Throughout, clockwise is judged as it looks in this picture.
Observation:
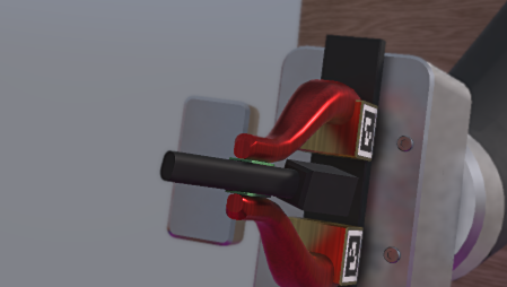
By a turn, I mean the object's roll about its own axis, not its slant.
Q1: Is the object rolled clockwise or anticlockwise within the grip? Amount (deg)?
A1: clockwise, 12 degrees
